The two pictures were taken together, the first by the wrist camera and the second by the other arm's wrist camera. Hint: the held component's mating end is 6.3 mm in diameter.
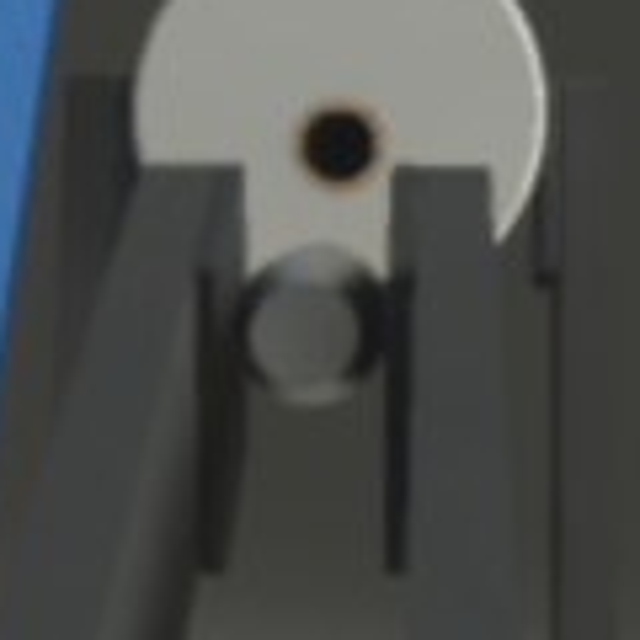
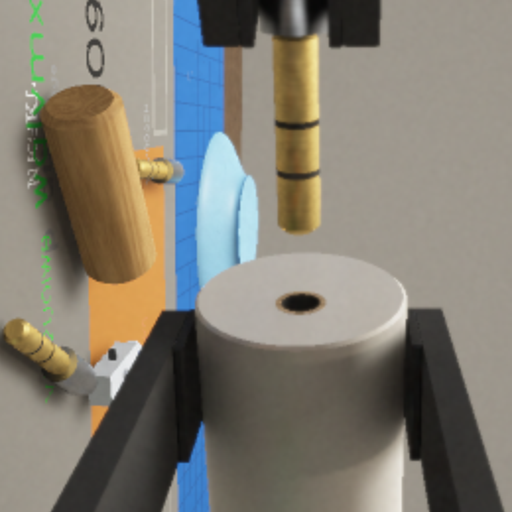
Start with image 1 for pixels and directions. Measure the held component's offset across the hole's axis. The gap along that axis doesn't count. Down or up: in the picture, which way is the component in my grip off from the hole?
down
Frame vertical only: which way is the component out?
Toward the bottom
